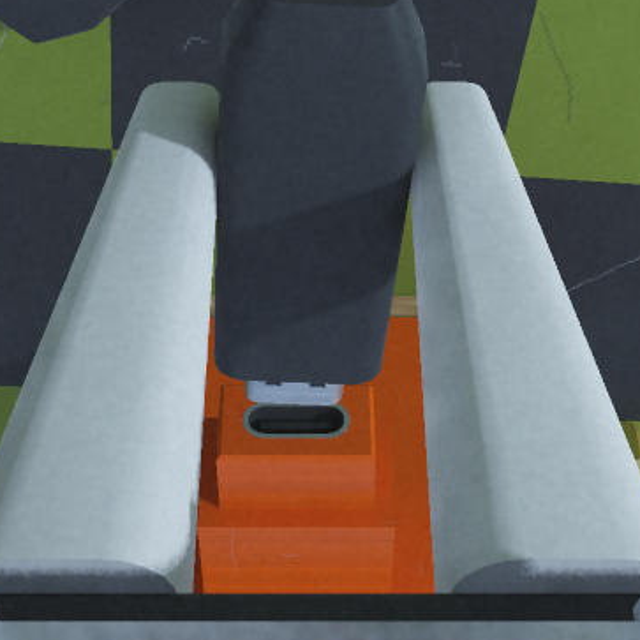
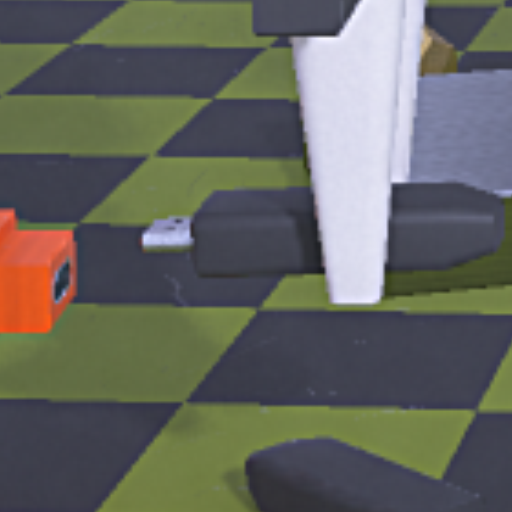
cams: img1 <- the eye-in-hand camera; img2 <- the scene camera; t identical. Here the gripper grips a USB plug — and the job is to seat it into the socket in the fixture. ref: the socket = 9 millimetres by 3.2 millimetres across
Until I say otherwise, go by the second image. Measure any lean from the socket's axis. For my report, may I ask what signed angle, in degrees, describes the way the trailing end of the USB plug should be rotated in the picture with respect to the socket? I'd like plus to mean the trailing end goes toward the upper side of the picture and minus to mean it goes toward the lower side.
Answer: -2°

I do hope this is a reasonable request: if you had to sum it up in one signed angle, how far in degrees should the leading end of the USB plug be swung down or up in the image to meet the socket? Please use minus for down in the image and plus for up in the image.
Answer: +2°

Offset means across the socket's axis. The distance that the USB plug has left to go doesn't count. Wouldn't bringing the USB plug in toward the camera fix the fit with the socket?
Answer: No

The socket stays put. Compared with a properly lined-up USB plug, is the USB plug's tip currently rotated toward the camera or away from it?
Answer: The tip is rotated 4° away from the camera.

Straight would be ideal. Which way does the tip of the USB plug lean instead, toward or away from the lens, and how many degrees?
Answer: Away from the lens, 4°

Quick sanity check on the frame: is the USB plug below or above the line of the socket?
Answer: Above

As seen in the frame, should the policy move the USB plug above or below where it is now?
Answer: Below
